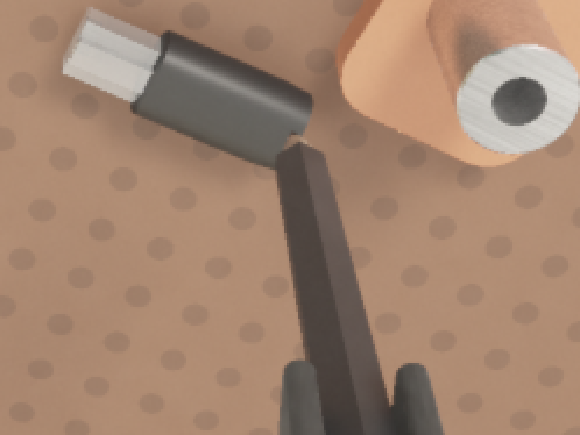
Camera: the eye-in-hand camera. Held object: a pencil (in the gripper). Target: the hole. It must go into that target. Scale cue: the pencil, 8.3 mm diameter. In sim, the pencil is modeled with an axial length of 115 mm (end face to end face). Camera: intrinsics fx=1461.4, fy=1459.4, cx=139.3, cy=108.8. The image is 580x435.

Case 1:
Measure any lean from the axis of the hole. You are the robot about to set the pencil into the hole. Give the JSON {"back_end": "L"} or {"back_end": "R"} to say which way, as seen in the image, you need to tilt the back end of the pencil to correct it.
{"back_end": "L"}
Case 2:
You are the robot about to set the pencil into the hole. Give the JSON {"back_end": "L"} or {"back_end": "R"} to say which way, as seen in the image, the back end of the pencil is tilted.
{"back_end": "R"}
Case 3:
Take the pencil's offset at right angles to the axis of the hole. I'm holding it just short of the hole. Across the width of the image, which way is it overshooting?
To the left.
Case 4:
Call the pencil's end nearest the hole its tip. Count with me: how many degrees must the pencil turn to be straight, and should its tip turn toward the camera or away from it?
10 degrees, toward the camera.
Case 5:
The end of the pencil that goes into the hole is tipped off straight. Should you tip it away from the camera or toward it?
toward
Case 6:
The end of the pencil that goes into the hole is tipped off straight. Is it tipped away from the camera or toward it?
away
